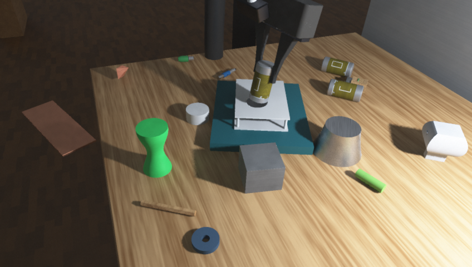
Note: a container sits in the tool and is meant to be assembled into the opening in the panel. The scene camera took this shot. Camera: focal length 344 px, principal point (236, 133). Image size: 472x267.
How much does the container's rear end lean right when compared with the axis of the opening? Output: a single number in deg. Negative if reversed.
+8

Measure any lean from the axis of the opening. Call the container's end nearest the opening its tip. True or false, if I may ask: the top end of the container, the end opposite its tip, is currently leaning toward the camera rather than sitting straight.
False

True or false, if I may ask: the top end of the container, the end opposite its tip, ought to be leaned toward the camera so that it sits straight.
True

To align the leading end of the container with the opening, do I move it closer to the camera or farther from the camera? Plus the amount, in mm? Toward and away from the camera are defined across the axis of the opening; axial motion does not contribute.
Can't tell exactly from this view: somewhere between 2.0 mm farther and 16.0 mm farther. A closer look or another angle would help.

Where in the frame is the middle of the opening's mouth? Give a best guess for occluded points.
(256, 101)

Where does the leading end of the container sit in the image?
(258, 99)

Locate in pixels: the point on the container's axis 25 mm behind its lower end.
(261, 86)

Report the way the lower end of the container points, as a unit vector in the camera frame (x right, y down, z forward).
[-0.18, 0.83, 0.52]

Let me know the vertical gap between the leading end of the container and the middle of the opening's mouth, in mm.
7.3

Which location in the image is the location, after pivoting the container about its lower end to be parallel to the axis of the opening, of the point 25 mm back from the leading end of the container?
(259, 87)

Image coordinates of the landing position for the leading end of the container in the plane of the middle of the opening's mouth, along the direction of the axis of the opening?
(257, 102)
